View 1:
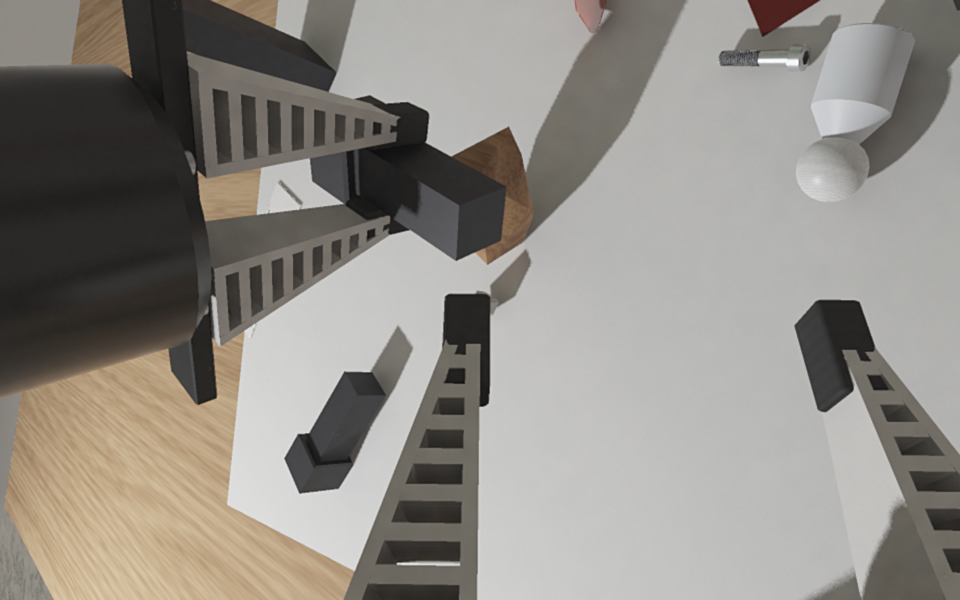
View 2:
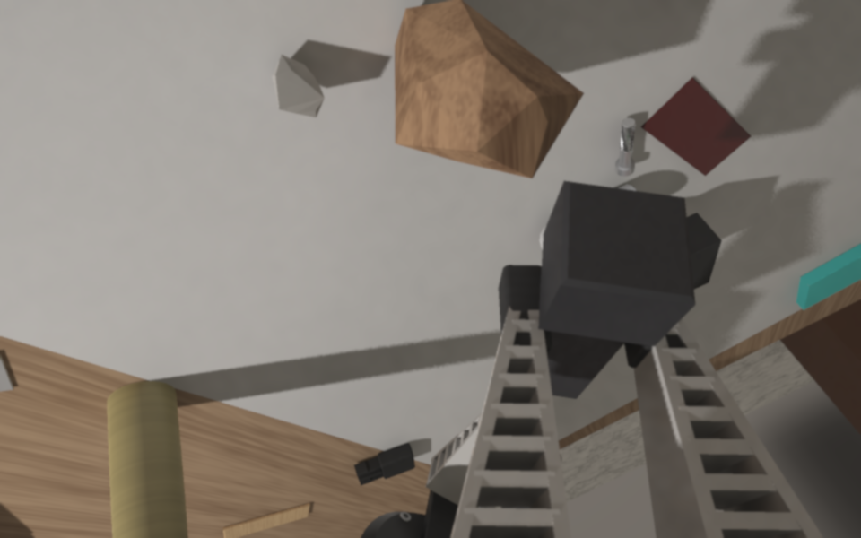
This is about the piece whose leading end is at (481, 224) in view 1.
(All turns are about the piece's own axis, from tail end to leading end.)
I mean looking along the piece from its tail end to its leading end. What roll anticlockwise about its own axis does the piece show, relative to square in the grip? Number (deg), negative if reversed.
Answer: -7.5
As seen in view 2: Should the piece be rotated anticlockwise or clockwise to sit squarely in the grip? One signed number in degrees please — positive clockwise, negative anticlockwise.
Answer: -7.5
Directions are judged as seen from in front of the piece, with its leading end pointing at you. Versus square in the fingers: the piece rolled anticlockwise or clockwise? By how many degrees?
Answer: Anticlockwise, 7.5°
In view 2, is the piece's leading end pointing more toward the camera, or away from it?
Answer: Away
